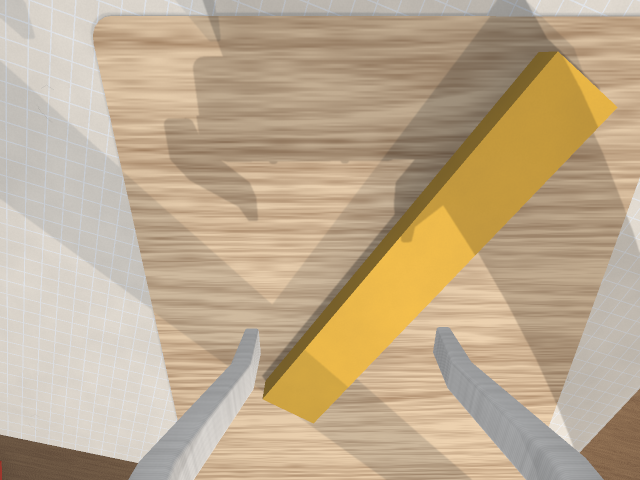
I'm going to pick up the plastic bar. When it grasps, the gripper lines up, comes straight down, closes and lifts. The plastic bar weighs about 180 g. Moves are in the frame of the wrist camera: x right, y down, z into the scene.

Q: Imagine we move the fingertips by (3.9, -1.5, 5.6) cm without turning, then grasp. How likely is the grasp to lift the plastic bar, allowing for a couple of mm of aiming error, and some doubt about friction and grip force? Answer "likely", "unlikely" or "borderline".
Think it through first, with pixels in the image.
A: Open fingertips: (342, 289) and (473, 288)
Their height above the table: 2.4 cm
Way in: clear.
Between the pads: nothing. They close 0.7 cm short of it.
Answer: unlikely

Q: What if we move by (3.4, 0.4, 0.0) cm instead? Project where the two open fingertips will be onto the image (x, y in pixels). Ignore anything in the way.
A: (338, 351) and (513, 350)

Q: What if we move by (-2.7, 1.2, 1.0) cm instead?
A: (204, 362) and (369, 361)

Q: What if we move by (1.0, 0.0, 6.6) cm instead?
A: (293, 312) and (419, 311)

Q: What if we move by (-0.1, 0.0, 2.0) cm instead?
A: (264, 331) and (421, 330)
